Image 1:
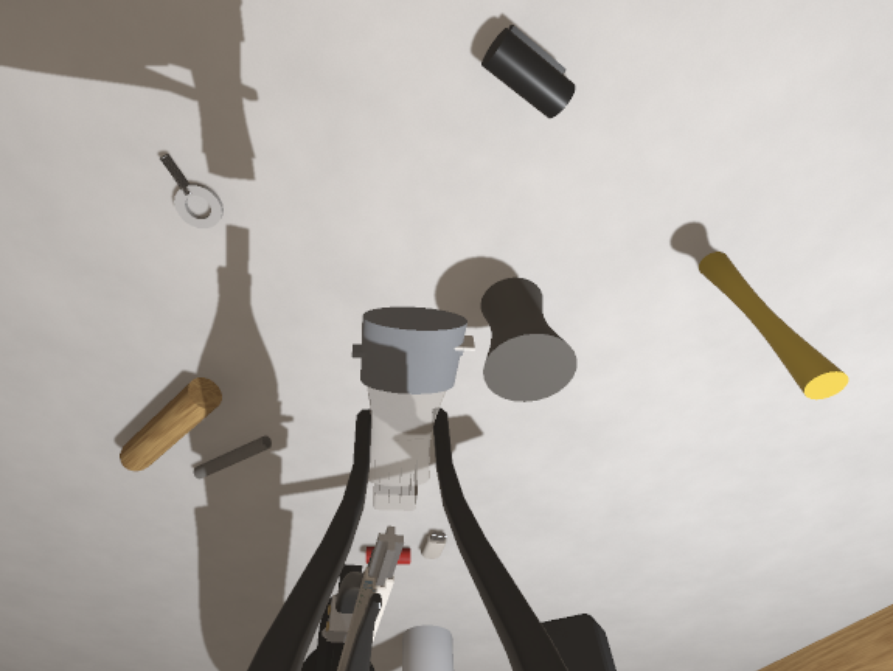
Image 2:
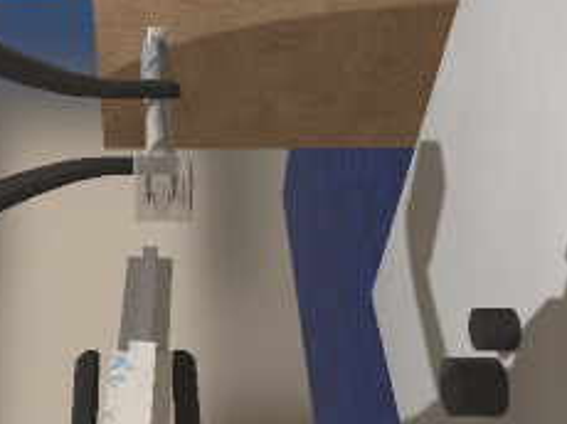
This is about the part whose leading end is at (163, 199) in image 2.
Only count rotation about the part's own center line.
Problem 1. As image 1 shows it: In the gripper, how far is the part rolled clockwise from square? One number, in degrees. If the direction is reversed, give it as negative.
0.2

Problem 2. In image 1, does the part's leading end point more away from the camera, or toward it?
away
